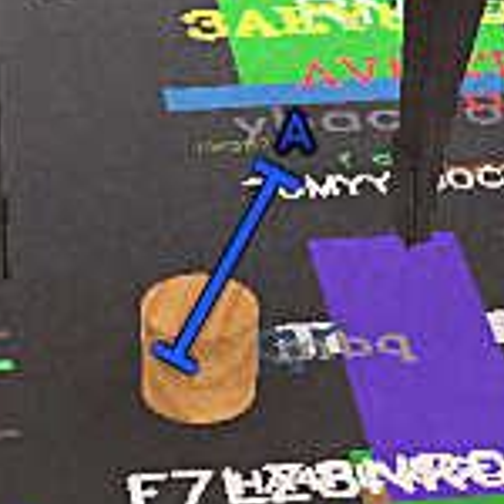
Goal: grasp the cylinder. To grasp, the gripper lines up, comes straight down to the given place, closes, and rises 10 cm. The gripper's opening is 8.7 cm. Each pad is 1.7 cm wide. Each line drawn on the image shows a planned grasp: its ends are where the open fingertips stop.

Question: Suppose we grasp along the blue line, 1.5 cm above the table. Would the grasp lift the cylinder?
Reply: No.
